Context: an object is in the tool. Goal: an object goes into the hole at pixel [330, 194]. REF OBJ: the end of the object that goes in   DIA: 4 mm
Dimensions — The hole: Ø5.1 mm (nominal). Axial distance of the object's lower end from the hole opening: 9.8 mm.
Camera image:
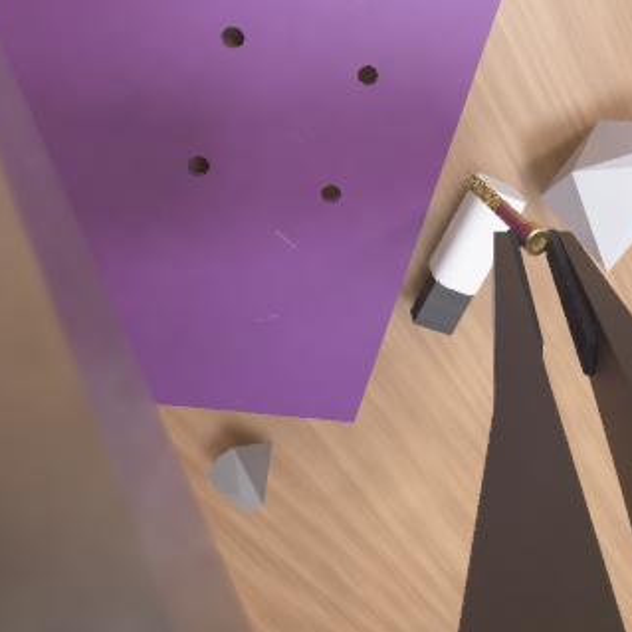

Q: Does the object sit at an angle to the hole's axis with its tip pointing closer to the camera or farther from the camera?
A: closer
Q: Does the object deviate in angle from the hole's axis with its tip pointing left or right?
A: left
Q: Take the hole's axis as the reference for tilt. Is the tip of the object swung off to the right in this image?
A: No.
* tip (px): (471, 179)
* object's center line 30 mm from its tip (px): (535, 240)
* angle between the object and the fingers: 22 deg
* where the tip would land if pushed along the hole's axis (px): (460, 165)
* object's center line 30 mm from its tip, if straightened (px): (513, 238)
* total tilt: 10 deg
